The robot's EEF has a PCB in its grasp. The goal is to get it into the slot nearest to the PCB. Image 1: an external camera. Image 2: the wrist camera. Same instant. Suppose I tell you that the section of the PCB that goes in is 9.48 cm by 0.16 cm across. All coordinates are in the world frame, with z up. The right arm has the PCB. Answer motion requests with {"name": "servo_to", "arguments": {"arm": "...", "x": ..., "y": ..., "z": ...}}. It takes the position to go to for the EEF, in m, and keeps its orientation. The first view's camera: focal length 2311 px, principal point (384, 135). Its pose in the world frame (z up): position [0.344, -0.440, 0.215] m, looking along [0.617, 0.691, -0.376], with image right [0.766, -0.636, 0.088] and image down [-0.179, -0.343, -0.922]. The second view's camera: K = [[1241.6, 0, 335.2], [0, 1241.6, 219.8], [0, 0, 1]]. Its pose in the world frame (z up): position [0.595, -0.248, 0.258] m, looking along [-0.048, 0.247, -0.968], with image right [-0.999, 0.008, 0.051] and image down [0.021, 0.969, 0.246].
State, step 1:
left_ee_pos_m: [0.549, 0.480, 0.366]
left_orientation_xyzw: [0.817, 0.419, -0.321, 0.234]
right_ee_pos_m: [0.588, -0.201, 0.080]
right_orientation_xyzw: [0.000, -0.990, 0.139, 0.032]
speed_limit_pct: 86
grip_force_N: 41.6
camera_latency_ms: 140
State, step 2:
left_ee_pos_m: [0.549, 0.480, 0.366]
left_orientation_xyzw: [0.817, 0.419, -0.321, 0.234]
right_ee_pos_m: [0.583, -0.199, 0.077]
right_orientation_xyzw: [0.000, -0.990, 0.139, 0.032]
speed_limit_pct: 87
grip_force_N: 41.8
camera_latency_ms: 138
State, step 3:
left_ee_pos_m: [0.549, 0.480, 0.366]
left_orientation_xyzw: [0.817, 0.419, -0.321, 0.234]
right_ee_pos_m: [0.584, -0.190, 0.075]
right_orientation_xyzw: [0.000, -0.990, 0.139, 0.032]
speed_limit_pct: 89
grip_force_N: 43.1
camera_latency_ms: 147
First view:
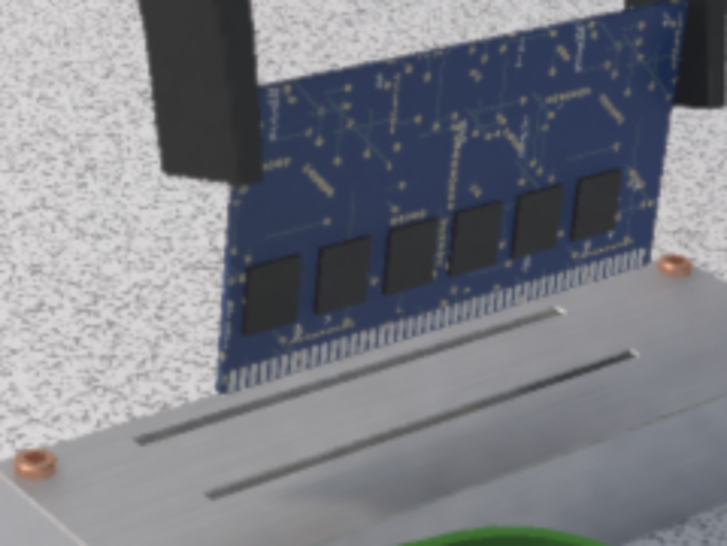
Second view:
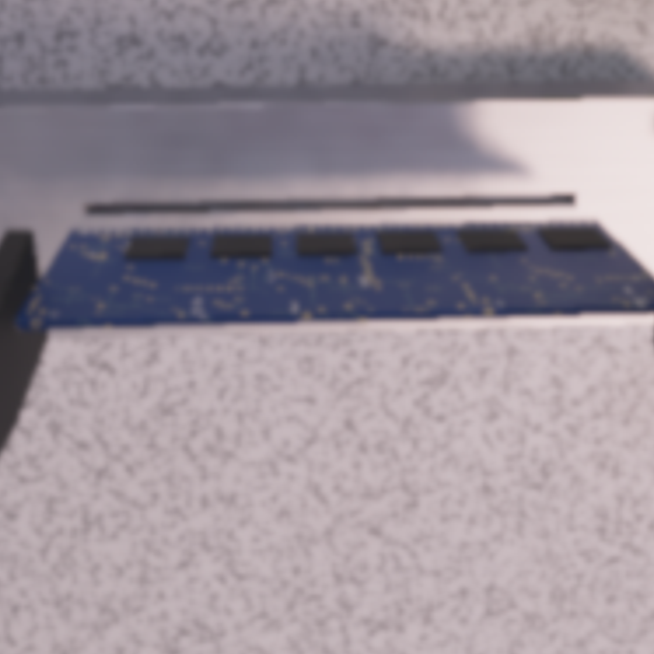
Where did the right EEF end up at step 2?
[0.583, -0.199, 0.077]
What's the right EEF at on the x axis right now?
0.584 m
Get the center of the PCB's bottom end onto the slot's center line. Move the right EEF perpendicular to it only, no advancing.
{"name": "servo_to", "arguments": {"arm": "right", "x": 0.584, "y": -0.190, "z": 0.075}}
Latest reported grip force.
43.1 N
